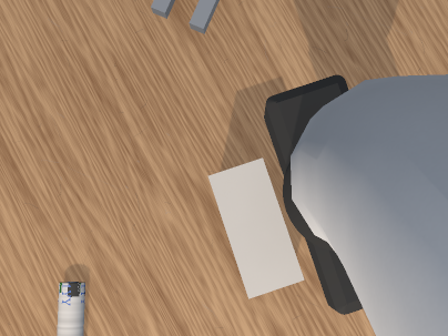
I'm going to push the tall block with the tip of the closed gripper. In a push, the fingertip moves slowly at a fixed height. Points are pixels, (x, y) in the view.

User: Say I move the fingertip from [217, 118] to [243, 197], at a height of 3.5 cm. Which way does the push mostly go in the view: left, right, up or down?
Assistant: down

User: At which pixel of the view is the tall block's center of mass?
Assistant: [254, 230]

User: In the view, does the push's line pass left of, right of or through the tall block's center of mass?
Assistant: Through it

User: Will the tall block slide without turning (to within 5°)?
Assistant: Yes
